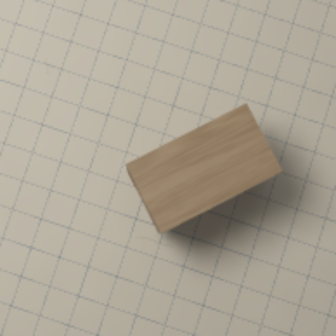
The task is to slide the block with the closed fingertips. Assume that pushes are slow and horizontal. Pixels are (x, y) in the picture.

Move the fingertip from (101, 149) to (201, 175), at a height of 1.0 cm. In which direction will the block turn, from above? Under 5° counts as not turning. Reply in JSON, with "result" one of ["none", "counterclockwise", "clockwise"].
{"result": "counterclockwise"}
